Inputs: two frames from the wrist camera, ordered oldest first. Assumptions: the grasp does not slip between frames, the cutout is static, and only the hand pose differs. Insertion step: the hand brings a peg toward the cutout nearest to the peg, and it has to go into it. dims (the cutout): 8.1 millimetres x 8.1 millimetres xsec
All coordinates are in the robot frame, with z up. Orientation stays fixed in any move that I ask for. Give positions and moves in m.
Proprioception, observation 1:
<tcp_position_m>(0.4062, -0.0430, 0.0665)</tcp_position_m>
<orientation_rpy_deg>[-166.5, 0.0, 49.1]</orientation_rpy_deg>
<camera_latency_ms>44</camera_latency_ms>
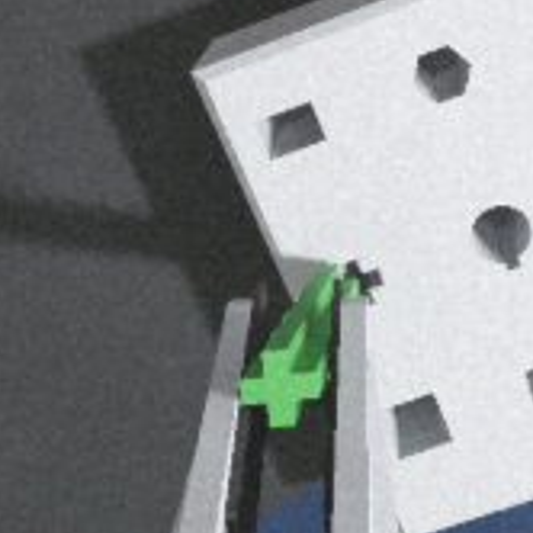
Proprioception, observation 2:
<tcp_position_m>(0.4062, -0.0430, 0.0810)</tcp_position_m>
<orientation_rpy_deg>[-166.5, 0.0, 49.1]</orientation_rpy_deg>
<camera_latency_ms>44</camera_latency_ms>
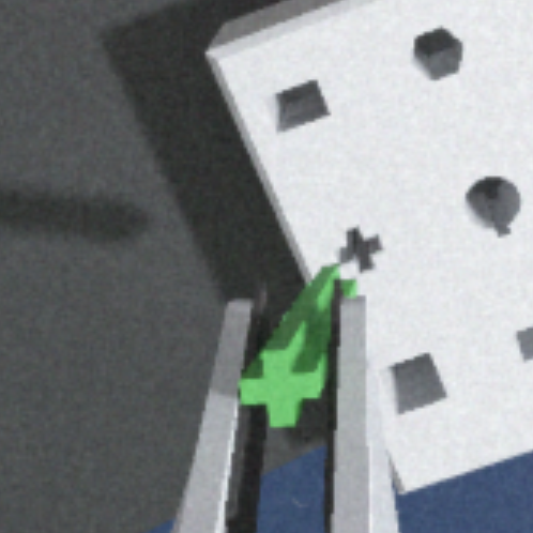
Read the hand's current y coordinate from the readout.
-0.0430 m
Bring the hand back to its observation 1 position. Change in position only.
(0.0000, 0.0000, -0.0145)
